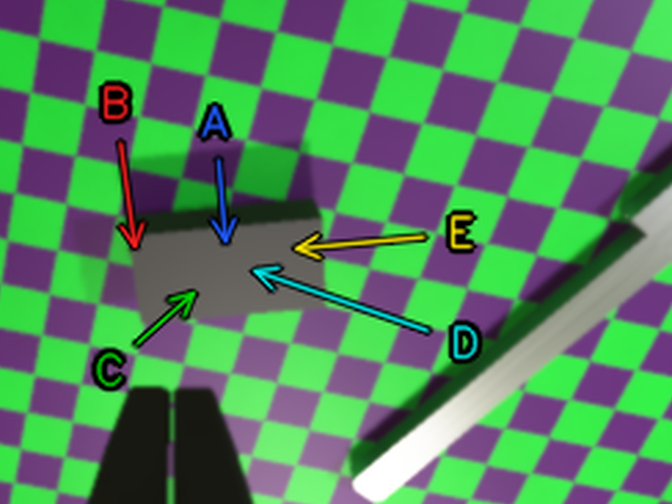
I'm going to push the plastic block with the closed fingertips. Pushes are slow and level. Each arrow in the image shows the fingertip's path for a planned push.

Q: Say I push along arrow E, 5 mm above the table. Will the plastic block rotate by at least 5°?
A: No
